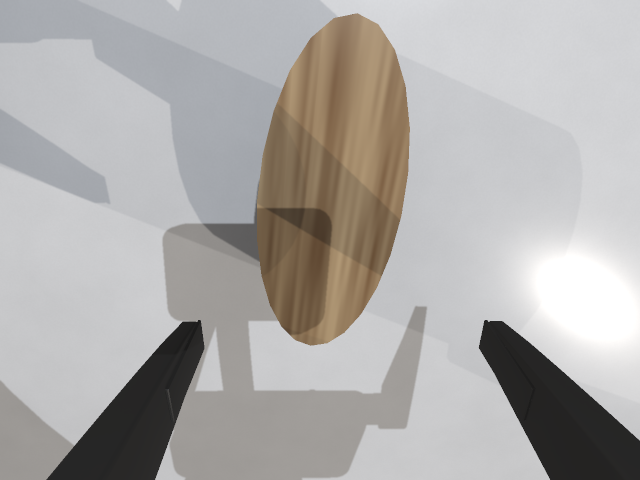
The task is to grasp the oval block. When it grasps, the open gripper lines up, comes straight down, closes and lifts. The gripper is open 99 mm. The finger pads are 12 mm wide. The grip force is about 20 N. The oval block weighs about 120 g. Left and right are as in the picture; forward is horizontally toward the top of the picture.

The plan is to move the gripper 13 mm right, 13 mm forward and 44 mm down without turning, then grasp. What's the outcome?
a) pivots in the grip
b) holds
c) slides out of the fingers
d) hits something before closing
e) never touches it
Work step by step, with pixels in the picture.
Open fingertips: (255, 249) and (476, 250)
Their height above the table: 13 mm
Way in: clear.
The fingers overlap it by 31 mm from their tips.
Width at the pads: 43 mm
Once gripped, the pads press on it about 15° from head-on.
Weight: about 120 g
Center of mass: (328, 190), 30 mm horizontally from the middle of where it's gripped
The pads can hold that.
Answer: b

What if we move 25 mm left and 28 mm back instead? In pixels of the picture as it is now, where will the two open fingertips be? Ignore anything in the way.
(145, 394) and (403, 394)
